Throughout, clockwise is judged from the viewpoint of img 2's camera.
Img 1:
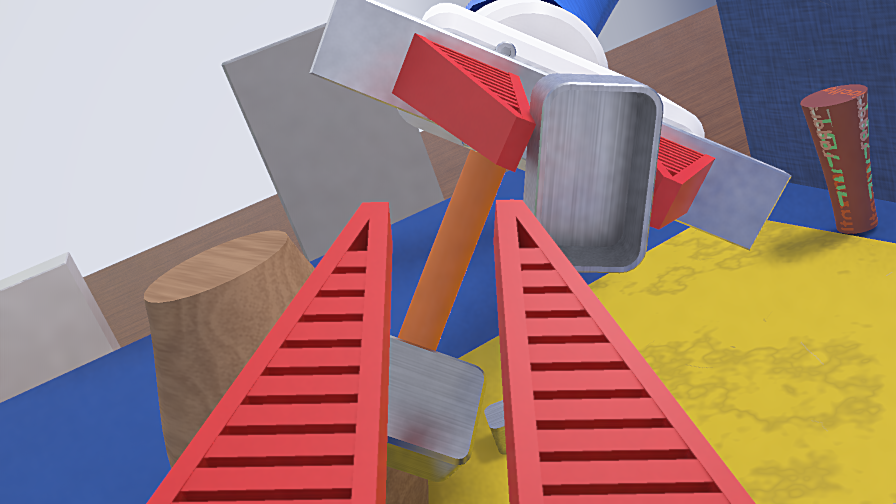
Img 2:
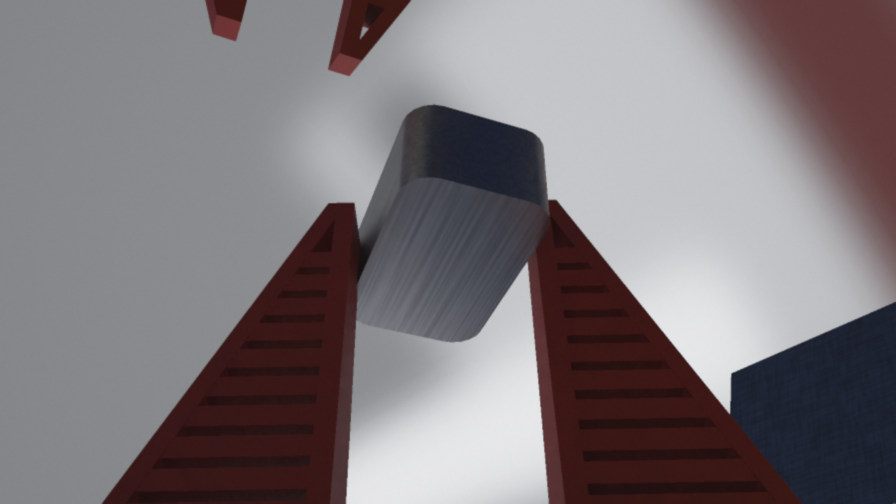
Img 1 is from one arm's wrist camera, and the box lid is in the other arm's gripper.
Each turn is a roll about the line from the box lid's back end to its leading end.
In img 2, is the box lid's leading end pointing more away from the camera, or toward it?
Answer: Away
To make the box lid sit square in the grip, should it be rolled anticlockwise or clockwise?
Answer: Anticlockwise
